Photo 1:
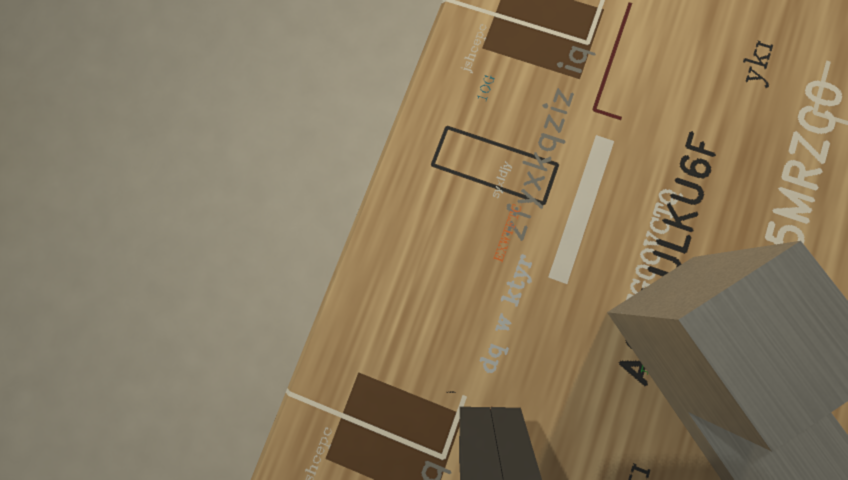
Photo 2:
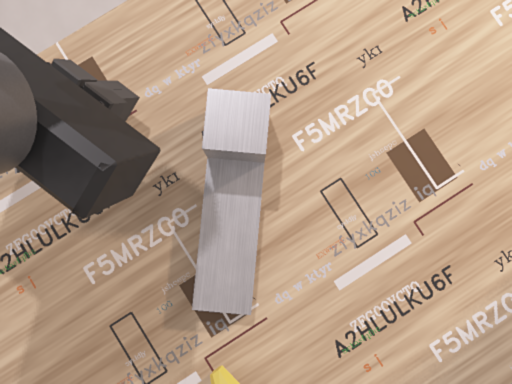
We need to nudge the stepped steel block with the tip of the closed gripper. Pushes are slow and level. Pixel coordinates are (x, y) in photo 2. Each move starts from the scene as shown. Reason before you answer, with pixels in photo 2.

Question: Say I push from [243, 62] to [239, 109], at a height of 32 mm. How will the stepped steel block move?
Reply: Center of mass: [234, 172]
The line of the push goes through the center of mass.
That leaves almost no lever to turn it.
Answer: It slides along with almost no turn.

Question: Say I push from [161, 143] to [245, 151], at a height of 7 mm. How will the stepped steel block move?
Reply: Center of mass: [234, 172]
Looking along the push, its line passes 16 mm left of the center of mass.
Pushing on the left turns it clockwise.
Answer: It slides, and turns clockwise by about 25° (seen from above).

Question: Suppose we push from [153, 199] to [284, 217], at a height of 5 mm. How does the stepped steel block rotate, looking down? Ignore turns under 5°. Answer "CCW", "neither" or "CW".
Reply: Center of mass: [234, 172]
Looking along the push, its line passes 24 mm right of the center of mass.
Pushing on the right turns it counterclockwise.
Answer: CCW

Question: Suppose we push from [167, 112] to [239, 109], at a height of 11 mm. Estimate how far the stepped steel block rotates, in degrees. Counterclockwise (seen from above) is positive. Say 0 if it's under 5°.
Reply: Center of mass: [234, 172]
Looking along the push, its line passes 42 mm left of the center of mass.
Pushing on the left turns it clockwise.
Answer: -22

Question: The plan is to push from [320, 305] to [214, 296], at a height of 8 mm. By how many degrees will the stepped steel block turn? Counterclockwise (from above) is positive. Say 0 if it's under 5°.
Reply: Center of mass: [234, 172]
Looking along the push, its line passes 79 mm left of the center of mass.
Pushing on the left turns it clockwise.
Answer: -20

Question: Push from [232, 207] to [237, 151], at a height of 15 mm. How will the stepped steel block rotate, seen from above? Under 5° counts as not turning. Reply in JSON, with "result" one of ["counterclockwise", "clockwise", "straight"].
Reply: Center of mass: [234, 172]
Looking along the push, its line passes 1 mm right of the center of mass.
That leaves almost no lever to turn it.
Answer: {"result": "straight"}
